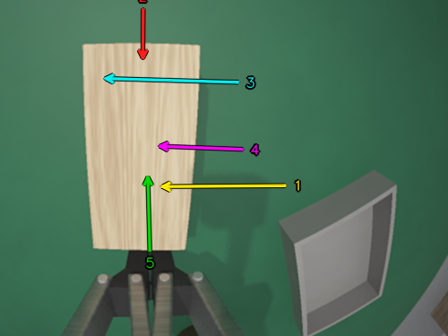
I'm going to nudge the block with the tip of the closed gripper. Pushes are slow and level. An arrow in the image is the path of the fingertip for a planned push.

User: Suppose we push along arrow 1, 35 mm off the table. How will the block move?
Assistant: It slides, and turns clockwise by about 10° (seen from above).
